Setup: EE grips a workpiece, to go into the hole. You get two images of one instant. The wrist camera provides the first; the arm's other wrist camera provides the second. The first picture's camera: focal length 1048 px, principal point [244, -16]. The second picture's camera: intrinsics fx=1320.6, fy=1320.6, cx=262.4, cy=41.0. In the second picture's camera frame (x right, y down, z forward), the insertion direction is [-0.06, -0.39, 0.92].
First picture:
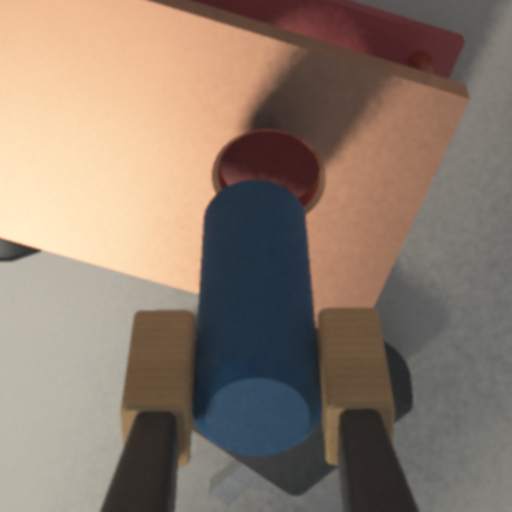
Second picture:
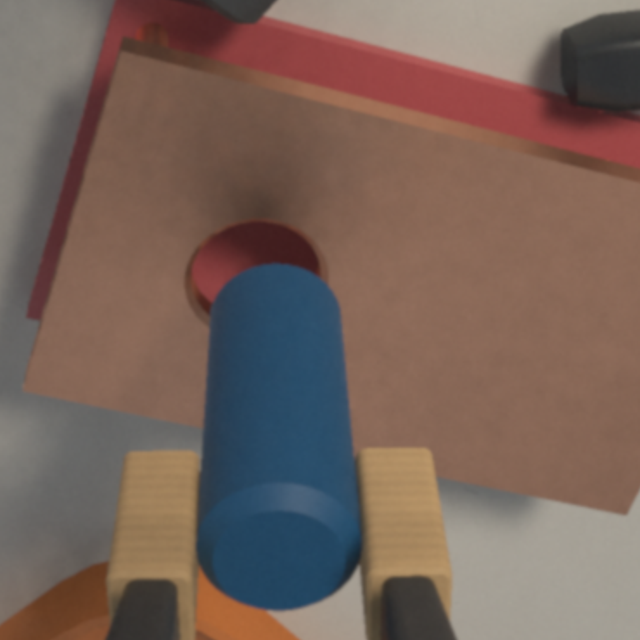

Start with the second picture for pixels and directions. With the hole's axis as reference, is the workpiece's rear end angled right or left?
Left
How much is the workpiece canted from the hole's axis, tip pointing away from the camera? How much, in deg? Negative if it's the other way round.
0.0
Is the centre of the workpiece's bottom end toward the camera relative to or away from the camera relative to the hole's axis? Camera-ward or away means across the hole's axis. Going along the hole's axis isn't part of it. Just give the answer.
Toward
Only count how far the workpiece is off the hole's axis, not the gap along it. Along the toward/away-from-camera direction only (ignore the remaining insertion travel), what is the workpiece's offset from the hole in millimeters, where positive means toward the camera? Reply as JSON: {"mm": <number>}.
{"mm": 1.3}
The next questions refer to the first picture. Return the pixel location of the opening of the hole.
[268, 178]
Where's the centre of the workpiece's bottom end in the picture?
[254, 216]
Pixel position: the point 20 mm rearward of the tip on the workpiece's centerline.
[255, 289]
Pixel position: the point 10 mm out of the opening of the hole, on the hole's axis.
[266, 209]
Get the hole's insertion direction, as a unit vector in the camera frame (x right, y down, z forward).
[0.06, -0.40, 0.91]
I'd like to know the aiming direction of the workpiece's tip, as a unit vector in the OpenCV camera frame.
[0.00, -0.40, 0.92]
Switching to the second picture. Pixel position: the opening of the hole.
[256, 281]
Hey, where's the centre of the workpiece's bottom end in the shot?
[275, 311]
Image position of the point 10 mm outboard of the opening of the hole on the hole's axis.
[260, 320]
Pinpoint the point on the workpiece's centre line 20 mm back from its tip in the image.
[276, 402]
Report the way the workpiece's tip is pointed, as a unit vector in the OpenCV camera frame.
[0.00, -0.40, 0.92]
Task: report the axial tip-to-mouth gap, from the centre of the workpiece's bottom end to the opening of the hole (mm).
10.1
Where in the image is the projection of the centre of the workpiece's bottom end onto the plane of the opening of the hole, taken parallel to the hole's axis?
[270, 272]
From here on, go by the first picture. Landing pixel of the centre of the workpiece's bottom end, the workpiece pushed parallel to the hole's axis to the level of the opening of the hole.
[257, 184]
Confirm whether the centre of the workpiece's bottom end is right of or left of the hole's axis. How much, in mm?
2.0 mm left
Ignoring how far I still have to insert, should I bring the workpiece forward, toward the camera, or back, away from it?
I should bring it forward.
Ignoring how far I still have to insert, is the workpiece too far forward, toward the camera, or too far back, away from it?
It's too far back.
